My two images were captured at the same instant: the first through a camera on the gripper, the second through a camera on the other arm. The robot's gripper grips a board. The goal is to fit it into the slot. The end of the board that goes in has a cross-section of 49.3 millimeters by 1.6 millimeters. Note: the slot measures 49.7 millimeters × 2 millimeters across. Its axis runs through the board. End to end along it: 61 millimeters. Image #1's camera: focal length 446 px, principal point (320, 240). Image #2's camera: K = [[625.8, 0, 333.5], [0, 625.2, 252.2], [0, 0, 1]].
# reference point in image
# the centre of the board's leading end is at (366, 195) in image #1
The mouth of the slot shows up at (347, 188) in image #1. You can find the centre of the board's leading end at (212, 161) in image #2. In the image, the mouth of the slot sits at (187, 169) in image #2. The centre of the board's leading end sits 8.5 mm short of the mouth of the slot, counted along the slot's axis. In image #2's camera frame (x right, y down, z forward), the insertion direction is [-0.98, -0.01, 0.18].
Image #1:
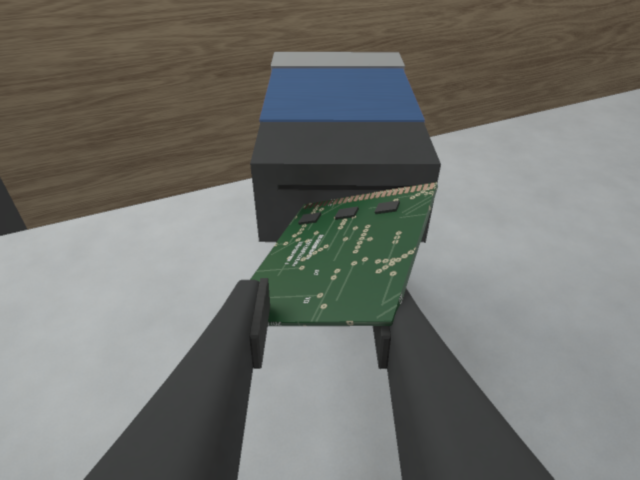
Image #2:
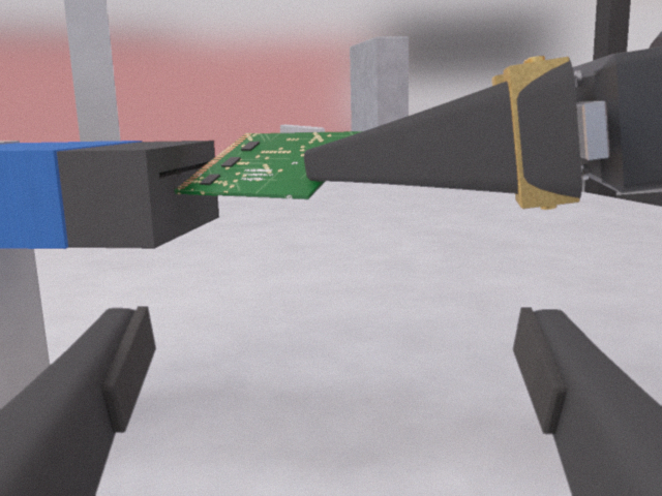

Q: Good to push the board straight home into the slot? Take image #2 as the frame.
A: Not yet. Swing the board's tail end 20° farther from the camera, pivoting on its leading end. Twist it 23° clockwise, as seen from its tail end. Shift the board 2.8 mm down in the image and 5.8 mm closer to the camera. Then push it straight in.
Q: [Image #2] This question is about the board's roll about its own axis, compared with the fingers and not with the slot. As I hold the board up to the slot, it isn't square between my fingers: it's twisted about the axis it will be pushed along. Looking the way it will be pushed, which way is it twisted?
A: Counterclockwise
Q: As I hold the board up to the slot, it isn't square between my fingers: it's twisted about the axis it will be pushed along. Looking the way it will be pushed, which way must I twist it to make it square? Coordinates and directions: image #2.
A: Clockwise
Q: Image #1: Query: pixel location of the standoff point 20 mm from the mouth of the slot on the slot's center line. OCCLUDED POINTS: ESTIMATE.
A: (350, 221)
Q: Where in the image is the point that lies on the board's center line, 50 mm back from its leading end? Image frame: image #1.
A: (313, 293)
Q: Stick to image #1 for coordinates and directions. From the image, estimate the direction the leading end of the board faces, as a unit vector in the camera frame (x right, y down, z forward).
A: [0.35, -0.58, 0.73]
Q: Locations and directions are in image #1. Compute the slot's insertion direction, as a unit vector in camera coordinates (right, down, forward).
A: [0.00, -0.63, 0.78]
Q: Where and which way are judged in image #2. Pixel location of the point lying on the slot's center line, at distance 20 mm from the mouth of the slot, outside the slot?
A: (234, 168)
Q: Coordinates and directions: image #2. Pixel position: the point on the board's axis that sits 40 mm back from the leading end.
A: (292, 162)
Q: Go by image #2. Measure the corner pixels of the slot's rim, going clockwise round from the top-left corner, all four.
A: (159, 172), (209, 161), (209, 166), (160, 178)
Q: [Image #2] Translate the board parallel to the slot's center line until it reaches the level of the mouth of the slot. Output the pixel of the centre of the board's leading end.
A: (192, 162)
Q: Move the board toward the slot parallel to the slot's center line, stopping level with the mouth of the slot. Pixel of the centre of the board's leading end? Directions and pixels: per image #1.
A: (364, 182)
